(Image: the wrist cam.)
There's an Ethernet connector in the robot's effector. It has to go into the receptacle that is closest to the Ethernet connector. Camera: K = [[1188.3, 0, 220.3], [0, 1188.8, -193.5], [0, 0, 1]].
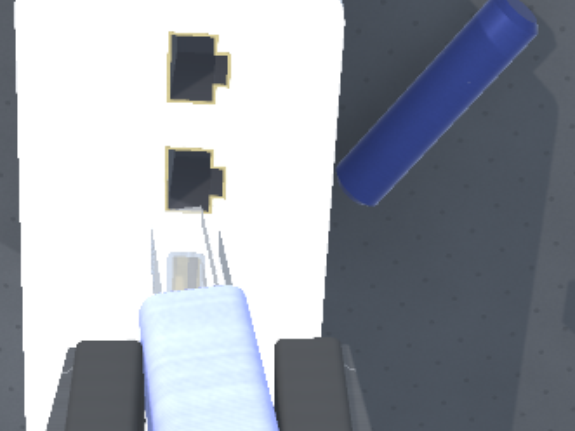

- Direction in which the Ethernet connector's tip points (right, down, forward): [-0.16, -0.36, 0.92]
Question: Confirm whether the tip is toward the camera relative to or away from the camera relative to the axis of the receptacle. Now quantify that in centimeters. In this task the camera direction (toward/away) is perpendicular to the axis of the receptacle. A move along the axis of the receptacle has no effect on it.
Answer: Toward, 0.1 cm
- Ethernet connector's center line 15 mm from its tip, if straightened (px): (166, 331)
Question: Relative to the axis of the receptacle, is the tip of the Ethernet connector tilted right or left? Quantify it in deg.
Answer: Left, 12 degrees
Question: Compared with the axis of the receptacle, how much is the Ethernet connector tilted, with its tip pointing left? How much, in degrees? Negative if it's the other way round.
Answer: 12
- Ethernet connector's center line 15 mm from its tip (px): (192, 334)
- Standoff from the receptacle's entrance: 4.3 cm
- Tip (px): (176, 244)
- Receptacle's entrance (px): (192, 68)
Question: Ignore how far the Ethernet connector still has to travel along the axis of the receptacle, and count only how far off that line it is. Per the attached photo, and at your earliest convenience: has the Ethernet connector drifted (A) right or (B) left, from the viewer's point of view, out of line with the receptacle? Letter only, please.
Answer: A
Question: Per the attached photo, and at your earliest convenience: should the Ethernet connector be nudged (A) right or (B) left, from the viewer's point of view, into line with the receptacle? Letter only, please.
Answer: B
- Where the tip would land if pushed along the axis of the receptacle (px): (196, 65)
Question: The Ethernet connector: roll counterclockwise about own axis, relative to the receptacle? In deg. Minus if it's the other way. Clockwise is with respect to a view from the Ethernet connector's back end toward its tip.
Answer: 2
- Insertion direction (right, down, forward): [0.04, -0.33, 0.94]
